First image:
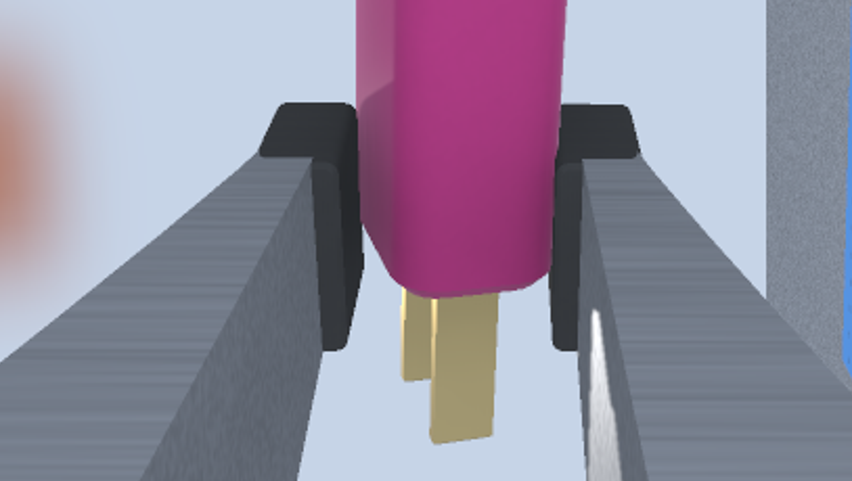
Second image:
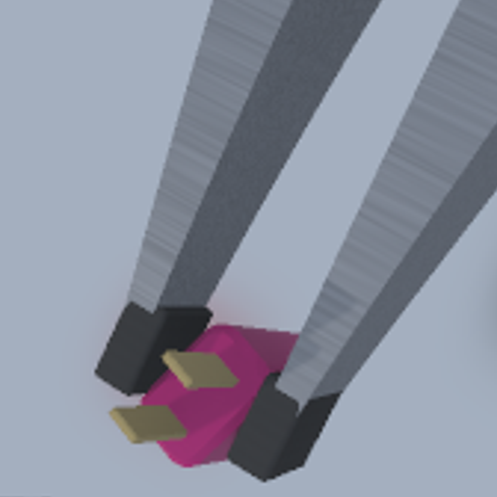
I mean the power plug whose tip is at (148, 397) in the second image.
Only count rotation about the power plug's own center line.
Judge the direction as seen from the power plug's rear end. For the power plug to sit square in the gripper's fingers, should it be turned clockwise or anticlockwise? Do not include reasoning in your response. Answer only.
Clockwise
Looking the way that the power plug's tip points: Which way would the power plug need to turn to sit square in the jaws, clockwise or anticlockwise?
Clockwise
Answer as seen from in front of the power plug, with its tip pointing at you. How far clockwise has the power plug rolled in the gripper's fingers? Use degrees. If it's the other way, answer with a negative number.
18.0
